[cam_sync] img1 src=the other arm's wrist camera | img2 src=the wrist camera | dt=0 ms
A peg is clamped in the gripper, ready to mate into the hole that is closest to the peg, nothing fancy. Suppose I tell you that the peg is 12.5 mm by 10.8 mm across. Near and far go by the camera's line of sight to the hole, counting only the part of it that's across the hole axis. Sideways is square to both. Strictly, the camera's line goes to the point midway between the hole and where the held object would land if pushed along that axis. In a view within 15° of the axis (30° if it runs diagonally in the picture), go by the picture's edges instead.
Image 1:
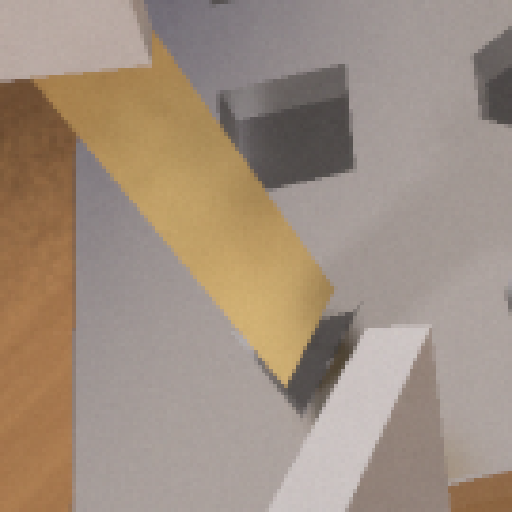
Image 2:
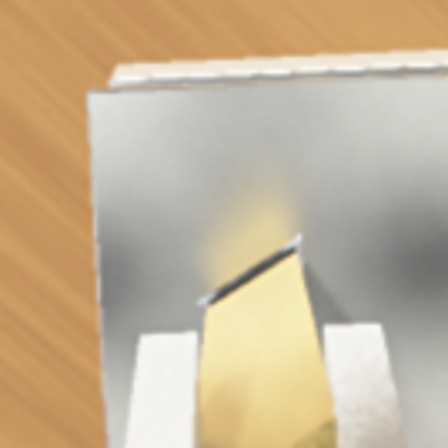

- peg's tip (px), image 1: [282, 329]
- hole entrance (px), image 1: [298, 350]
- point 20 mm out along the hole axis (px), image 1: [235, 270]
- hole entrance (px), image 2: [267, 300]
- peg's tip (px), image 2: [268, 306]
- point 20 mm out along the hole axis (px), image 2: [269, 329]
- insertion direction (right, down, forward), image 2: [-0.03, -0.06, 1.00]
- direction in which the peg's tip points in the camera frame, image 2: [-0.03, -0.06, 1.00]
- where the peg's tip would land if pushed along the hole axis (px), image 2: [267, 299]
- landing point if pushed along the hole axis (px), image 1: [298, 350]
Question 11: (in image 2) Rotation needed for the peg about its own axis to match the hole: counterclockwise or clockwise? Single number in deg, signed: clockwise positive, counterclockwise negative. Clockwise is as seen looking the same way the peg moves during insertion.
0.0
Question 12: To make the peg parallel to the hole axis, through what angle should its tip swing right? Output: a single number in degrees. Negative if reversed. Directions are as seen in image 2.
0.2
